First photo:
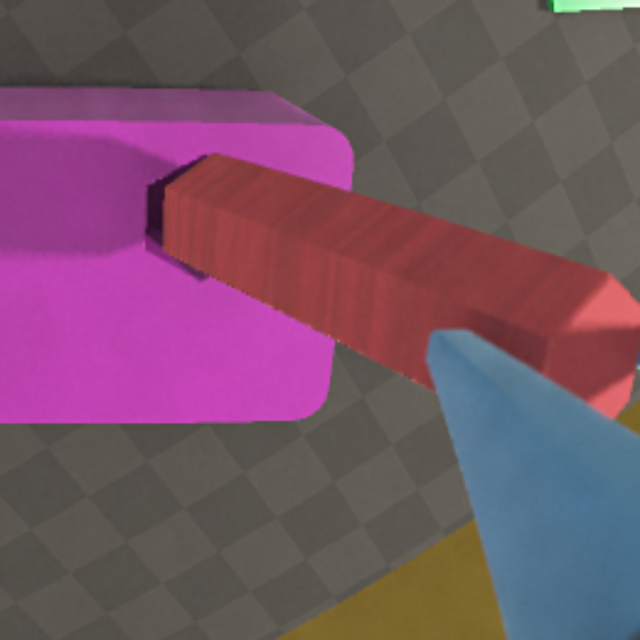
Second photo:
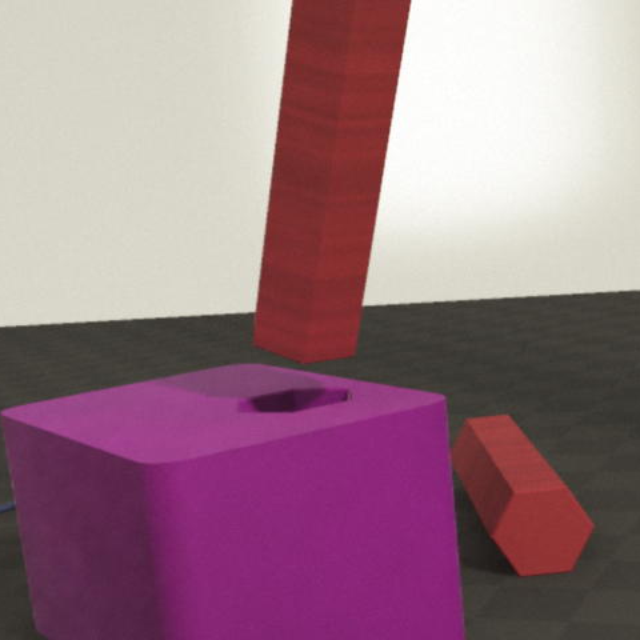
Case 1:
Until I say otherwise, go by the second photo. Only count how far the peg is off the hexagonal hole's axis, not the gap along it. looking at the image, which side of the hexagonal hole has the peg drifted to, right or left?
right
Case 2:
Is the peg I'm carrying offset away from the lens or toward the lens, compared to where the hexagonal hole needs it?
It's offset away from the lens.
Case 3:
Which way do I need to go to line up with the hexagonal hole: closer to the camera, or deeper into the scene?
Closer to the camera.
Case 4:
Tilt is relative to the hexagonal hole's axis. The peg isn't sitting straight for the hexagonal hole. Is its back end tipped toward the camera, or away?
Toward
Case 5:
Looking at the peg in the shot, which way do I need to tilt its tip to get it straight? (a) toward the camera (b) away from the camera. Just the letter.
a
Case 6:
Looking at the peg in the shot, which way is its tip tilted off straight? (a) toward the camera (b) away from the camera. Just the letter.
b
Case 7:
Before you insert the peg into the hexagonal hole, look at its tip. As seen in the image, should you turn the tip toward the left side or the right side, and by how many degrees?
The right side, 12.7 degrees
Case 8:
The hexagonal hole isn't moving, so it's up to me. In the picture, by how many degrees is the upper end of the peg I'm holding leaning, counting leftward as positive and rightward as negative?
-12.7°
